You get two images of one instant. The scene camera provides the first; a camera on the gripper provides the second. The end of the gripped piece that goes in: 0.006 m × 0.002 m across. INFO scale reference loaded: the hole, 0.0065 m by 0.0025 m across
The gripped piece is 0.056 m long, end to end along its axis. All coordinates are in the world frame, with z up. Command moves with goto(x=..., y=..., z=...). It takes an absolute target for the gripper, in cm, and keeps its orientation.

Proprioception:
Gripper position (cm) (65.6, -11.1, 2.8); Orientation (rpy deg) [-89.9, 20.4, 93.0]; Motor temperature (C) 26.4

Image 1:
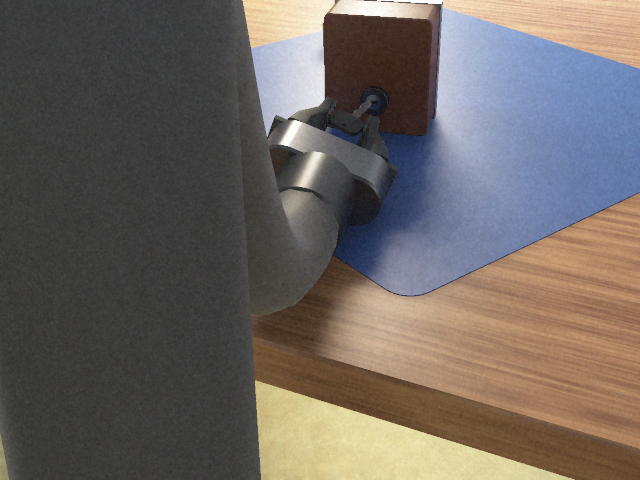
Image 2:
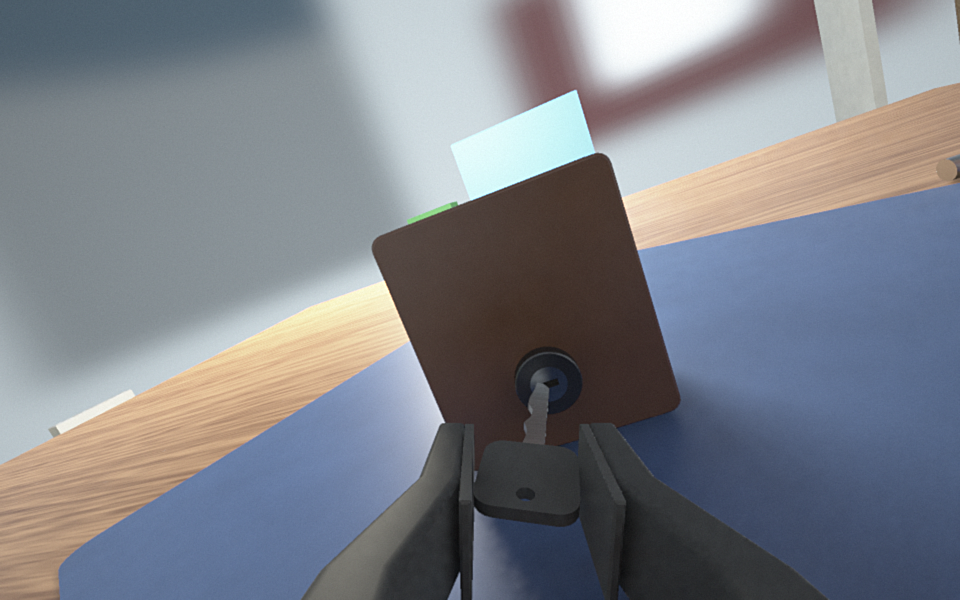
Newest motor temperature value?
26.4 C

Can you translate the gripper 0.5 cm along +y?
goto(x=65.6, y=-10.6, z=2.8)
